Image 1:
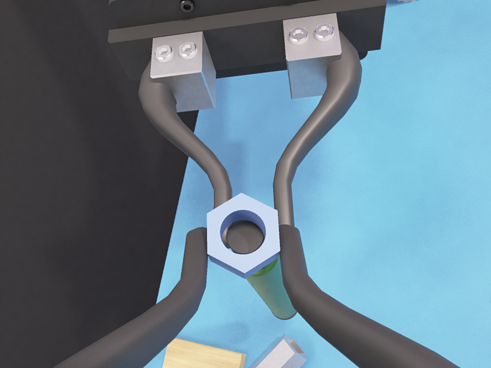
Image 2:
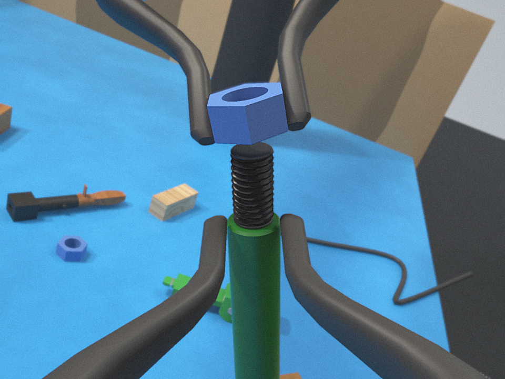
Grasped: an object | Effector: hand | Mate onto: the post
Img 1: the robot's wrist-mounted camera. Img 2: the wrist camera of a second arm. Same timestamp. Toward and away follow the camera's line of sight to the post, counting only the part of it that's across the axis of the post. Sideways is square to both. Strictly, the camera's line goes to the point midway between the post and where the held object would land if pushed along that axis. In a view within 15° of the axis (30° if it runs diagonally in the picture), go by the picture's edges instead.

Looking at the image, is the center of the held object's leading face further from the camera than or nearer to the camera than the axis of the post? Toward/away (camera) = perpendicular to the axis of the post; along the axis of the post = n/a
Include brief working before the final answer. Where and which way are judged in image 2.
Image 2: leading end at (251,130), post at (251,149)
Image 1: leading end at (243,240), post at (245,235)
Let g be the gap along the axis, d the offset away from image 2's camera, and s the offset to the right in image 2
s ≈ 0.0 mm
In image 2 it looks 4.0 mm out along the axis: 0.92 g + 0.4 d = 4.0
In image 1 it looks -0.8 mm out along the axis: 0.32 g - 0.85 d + 0.41 s = -0.8
Solving: g = 3.4 mm, d = 2.2 mm
Answer: Further

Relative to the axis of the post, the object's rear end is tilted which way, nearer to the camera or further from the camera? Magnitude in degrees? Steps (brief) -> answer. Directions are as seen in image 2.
If it were straight, the object would be seen about 68° from end-on
It's seen about 71° from end-on
Its rear end leans 71 - 68 = 3° further from the camera, so its leading end points nearer to the camera
Answer: 3° further

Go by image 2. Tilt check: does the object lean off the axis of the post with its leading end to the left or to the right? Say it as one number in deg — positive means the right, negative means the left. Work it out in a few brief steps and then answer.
Leading end at (251,130)
10 mm back along its center line: (243,87)
If it were straight, that would be at (250,87)
The difference has a component of 7.0 px to the left
At about 4.66 px/mm, that's 7.0 / 4.66 = 1.5 mm
Its rear end leans asin(1.5 / 10) = 9° that way, so its leading end points to the right
Answer: +9
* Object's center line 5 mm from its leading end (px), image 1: (243,235)
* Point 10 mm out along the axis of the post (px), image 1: (238,223)
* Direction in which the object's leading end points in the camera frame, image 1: [0.00, 0.33, 0.94]
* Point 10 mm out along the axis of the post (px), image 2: (250,105)
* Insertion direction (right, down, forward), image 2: [0.02, 0.88, 0.48]
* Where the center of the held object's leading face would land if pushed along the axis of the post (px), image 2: (251,145)
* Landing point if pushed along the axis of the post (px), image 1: (245,244)

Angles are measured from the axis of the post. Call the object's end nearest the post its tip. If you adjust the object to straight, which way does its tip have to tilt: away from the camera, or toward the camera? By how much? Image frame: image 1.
Toward the camera, 6 degrees
